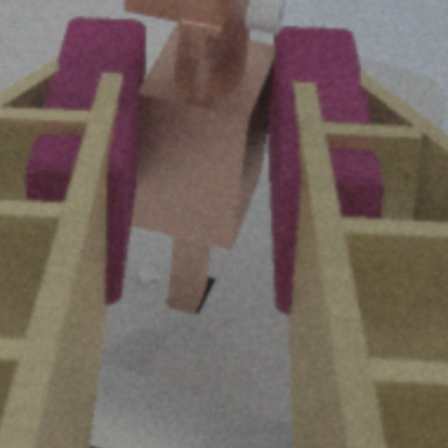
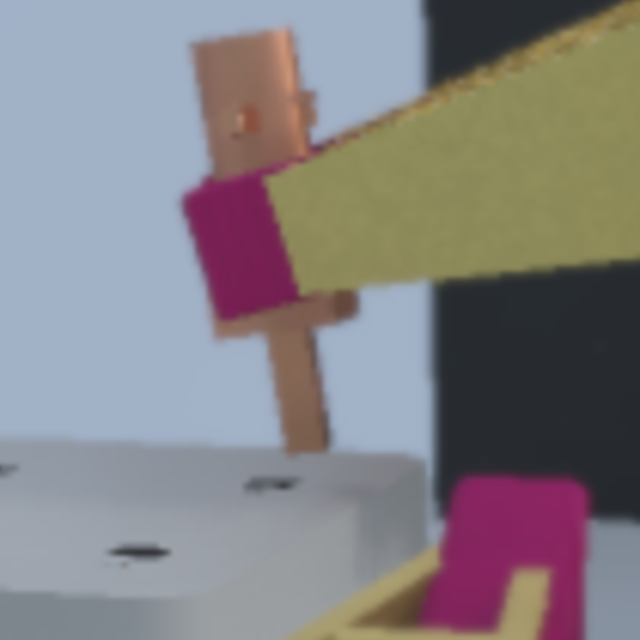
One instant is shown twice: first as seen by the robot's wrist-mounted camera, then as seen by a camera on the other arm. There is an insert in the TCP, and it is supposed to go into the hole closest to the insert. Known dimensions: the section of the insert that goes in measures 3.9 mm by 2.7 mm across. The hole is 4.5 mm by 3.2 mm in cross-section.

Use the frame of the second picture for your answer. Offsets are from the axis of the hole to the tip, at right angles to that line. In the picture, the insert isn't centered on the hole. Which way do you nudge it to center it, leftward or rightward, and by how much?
Leftward, 3.5 mm
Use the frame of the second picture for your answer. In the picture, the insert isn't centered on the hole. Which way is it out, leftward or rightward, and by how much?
Rightward, 3.5 mm
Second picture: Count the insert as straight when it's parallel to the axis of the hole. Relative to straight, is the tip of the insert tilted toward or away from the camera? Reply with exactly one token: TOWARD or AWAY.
TOWARD
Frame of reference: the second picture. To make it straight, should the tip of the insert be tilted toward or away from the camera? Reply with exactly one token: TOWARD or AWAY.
AWAY
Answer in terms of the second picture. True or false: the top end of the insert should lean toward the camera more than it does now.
True
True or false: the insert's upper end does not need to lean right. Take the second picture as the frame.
false
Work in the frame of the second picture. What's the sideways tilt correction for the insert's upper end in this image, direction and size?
Right, 7°
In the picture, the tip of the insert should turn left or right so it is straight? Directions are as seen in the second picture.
left
